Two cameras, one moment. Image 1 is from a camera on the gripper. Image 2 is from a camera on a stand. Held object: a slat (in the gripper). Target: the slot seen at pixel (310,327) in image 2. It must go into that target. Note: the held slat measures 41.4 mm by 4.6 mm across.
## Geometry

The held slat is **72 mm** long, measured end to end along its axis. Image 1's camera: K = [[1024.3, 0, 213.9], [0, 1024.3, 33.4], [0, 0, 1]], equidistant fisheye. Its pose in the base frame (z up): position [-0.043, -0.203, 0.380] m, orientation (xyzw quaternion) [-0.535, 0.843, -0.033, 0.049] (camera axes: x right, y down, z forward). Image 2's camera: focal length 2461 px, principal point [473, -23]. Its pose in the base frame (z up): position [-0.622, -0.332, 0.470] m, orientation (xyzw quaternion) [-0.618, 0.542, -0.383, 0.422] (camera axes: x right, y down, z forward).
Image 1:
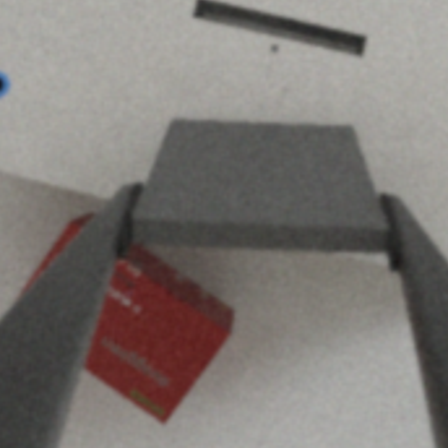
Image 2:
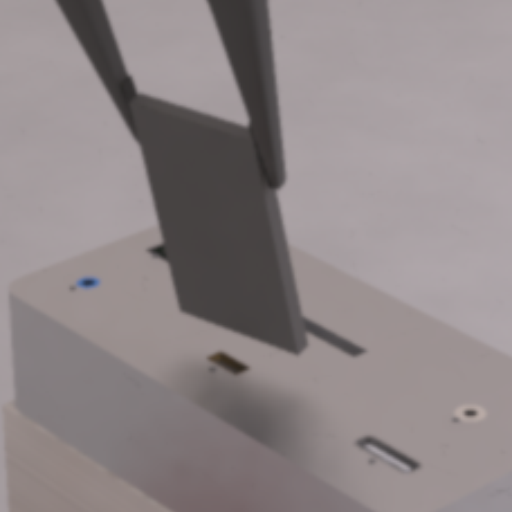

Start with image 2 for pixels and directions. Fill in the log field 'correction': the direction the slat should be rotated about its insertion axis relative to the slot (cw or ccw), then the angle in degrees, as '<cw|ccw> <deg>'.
cw 11
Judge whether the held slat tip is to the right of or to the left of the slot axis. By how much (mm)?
18.5 mm left
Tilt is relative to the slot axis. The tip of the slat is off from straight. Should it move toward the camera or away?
toward
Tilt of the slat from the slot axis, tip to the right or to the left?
Right
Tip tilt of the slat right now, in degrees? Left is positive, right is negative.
-9°
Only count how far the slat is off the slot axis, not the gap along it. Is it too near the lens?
Yes
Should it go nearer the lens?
No
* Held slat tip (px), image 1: [262, 131]
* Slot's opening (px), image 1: [279, 26]
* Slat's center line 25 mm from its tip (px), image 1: [261, 160]
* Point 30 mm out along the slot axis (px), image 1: [282, 10]
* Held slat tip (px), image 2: [243, 328]
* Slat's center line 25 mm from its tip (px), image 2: [227, 257]
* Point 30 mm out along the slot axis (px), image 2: [310, 230]
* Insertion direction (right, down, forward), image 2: [-0.02, 0.94, 0.35]
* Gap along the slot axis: 9.7 mm
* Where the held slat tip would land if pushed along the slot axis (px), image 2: [244, 360]
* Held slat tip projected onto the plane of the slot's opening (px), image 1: [262, 132]
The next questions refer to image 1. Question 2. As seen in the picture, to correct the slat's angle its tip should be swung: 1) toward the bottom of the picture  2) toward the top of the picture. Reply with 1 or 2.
1
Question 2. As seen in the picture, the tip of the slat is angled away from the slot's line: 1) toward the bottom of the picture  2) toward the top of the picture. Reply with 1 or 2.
2
